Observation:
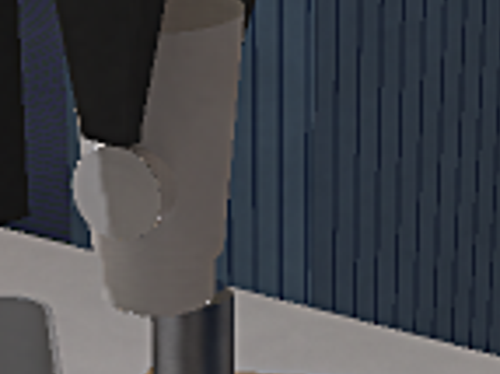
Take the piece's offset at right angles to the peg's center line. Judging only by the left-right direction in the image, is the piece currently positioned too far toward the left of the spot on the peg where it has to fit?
Yes
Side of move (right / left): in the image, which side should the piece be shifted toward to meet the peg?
Right
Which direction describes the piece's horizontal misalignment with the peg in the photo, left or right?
Left
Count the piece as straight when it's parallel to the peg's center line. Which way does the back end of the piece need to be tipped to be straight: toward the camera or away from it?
The back end needs to be tipped away from the camera.
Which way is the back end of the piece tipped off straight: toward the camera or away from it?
The back end is tipped toward the camera.
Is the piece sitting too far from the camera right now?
No
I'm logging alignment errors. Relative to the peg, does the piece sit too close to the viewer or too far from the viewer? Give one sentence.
It sits too close to the viewer.
